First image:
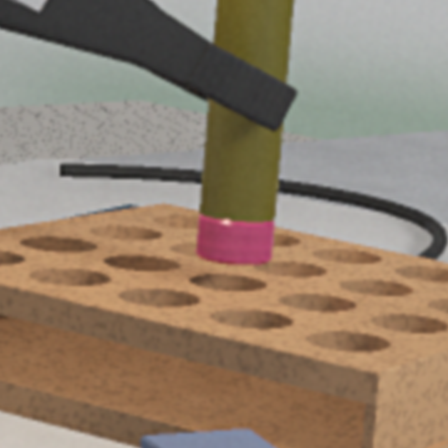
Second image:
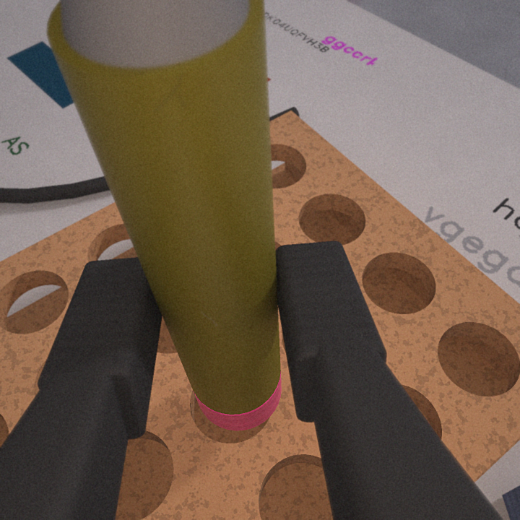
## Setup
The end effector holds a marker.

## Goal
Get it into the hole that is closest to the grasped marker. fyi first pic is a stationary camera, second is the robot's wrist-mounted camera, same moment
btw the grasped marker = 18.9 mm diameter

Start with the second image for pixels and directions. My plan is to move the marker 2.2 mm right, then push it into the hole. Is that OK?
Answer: No. That move goes the wrong way. Move the marker 2.2 mm left. Then push it straight in.
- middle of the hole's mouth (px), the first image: (228, 282)
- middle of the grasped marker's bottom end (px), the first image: (233, 259)
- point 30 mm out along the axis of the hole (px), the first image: (237, 167)
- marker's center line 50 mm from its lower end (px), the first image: (250, 64)
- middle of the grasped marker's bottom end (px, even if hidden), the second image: (239, 389)
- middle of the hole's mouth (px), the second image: (231, 401)
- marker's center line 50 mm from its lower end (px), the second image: (211, 262)
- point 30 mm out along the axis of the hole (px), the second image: (220, 346)
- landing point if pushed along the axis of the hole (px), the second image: (241, 400)
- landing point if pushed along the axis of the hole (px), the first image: (231, 284)

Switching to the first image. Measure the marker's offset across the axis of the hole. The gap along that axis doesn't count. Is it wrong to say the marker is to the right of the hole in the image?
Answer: No

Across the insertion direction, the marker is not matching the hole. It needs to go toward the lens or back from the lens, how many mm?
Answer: Back from the lens, 2.0 mm.

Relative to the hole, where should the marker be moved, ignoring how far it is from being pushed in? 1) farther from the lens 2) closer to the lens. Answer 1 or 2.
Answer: 1

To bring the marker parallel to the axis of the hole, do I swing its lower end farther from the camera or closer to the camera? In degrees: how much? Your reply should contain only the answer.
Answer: farther, 2°

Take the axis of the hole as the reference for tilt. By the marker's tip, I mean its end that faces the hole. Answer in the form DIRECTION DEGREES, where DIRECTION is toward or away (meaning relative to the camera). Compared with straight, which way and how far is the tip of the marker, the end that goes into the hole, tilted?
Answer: toward 2
